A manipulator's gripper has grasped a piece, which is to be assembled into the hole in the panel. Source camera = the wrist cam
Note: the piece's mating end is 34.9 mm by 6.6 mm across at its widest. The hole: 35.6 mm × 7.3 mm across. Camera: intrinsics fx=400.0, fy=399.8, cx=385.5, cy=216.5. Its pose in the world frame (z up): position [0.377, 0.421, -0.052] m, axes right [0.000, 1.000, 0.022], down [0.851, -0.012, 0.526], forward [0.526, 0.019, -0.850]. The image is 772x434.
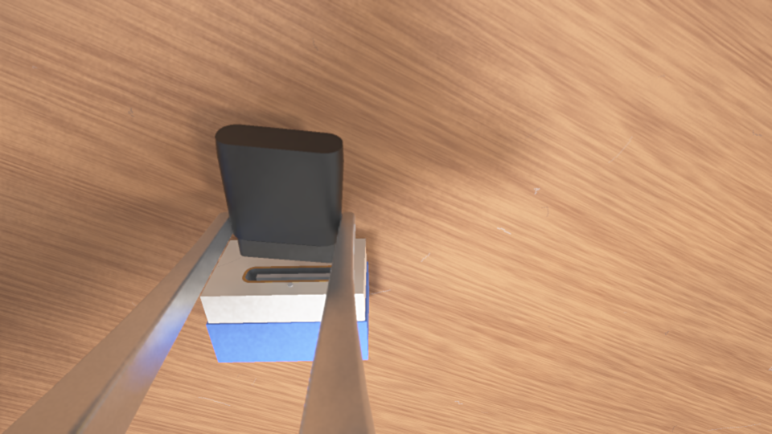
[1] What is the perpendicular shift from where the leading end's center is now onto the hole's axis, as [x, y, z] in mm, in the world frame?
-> [0.0, 0.4, -0.1]
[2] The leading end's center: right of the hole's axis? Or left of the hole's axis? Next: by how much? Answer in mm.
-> left, 0.4 mm
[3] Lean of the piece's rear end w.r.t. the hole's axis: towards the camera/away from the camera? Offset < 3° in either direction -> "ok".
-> towards
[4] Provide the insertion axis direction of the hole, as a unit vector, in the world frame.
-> [1.00, 0.00, 0.00]
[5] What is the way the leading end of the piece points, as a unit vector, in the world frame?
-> [0.98, -0.10, -0.17]
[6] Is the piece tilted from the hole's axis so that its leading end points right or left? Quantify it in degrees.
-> left, 3°
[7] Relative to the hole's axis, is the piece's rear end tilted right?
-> yes
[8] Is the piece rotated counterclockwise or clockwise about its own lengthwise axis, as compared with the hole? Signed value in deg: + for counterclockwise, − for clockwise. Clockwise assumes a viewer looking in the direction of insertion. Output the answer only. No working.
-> -1
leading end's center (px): (289, 253)
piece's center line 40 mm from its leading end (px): (282, 162)
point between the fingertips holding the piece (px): (289, 218)
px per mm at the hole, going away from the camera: 1.6
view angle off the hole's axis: 51°
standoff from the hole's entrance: 9.6 mm
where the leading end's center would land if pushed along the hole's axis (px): (292, 274)
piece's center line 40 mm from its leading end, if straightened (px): (273, 152)
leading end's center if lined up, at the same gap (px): (290, 253)
